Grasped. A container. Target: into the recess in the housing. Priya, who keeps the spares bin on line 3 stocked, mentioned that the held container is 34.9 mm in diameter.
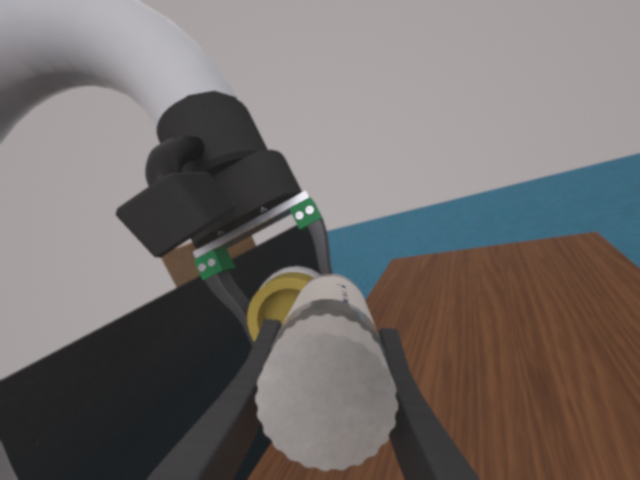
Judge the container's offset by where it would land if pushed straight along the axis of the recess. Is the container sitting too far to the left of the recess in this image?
No
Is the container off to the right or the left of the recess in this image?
The right
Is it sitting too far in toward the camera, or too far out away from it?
Too far in toward the camera
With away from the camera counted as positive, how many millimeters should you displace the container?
28 mm
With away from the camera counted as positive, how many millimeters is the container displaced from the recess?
-28 mm
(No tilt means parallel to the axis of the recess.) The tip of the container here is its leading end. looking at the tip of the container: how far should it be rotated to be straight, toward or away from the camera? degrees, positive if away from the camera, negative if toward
-2.4°
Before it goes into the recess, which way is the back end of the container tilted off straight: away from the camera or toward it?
The back end is tilted 2.4° toward the camera.
